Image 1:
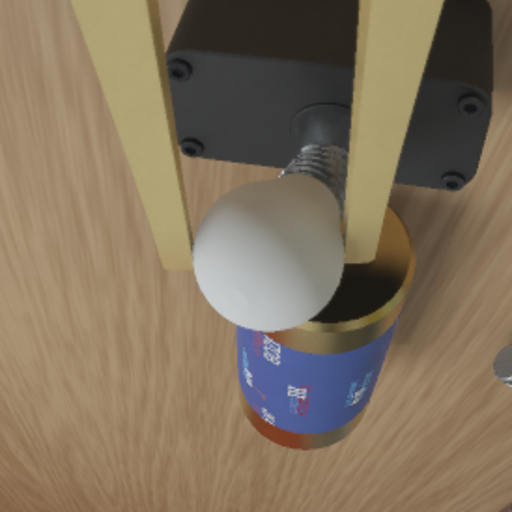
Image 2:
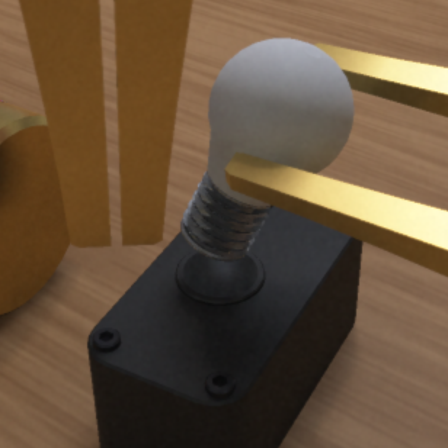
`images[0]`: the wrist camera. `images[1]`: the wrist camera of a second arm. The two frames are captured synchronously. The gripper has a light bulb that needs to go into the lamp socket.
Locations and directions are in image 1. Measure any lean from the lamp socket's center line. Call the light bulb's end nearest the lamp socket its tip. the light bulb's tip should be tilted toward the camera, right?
yes
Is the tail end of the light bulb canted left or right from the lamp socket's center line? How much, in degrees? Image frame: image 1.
14° left
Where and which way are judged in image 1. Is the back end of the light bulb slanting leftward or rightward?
It slants leftward.
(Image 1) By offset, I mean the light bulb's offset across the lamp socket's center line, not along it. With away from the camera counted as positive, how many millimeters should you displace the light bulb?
-1 mm
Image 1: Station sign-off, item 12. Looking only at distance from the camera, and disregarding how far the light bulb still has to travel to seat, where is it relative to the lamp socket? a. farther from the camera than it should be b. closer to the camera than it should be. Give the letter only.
a
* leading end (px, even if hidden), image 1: (328, 172)
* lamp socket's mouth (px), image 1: (332, 136)
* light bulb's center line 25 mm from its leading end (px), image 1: (288, 227)
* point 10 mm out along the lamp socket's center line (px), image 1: (326, 167)
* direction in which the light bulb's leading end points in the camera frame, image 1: [0.35, -0.51, 0.78]
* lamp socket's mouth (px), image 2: (220, 271)
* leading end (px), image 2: (213, 237)
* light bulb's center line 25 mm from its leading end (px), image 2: (259, 151)
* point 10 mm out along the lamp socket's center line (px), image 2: (219, 238)
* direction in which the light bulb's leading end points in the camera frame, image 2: [-0.36, 0.76, 0.55]
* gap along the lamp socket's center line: 10 mm
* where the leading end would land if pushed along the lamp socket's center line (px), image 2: (213, 271)
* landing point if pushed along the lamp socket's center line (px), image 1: (334, 140)
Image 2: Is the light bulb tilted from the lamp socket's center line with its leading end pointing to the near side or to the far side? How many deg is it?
1° to the near side
